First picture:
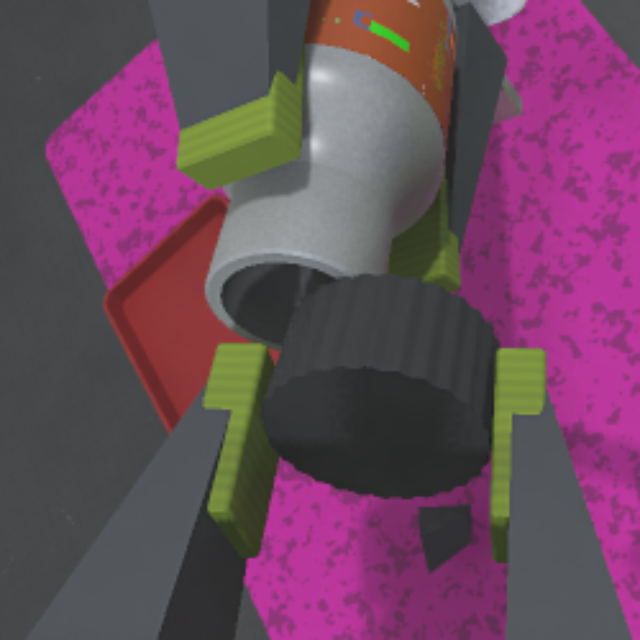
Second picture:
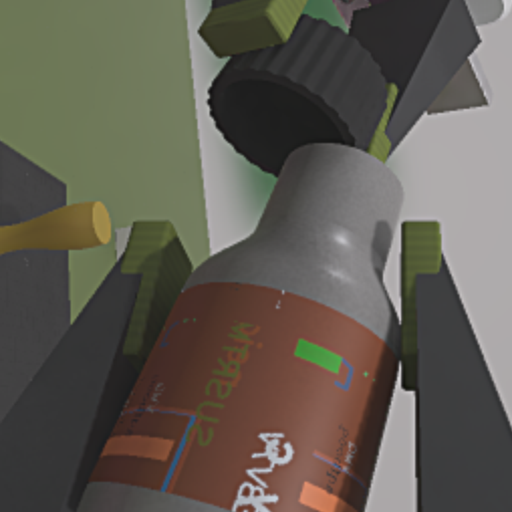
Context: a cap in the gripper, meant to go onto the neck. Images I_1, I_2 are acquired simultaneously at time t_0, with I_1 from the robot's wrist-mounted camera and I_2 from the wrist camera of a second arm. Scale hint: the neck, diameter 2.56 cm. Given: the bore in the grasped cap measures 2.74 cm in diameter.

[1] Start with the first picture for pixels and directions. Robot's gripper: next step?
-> Tilt the cap's back end 4° right and 5° farther from the camera, pivoting on its leading end. Shift the cap 15.9 mm left and 3.4 mm closer to the camera. Then push it straight on.
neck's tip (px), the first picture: (293, 308)
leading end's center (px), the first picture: (396, 348)
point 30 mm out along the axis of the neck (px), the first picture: (252, 495)
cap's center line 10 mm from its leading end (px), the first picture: (385, 400)
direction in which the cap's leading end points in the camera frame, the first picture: [0.06, -0.75, 0.66]
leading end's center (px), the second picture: (282, 132)
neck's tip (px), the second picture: (344, 183)
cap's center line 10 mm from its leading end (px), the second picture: (303, 99)
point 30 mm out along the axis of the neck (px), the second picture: (379, 84)
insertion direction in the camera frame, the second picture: [-0.23, 0.78, -0.58]
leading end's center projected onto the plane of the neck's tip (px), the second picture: (278, 140)
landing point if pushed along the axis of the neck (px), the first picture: (397, 338)
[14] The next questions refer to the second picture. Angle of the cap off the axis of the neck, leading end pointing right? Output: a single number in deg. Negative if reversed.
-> -6
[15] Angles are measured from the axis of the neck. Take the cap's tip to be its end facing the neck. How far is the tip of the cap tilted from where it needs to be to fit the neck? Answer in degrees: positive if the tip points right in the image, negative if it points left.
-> -6°
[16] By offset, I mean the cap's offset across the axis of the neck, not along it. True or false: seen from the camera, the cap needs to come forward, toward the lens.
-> False
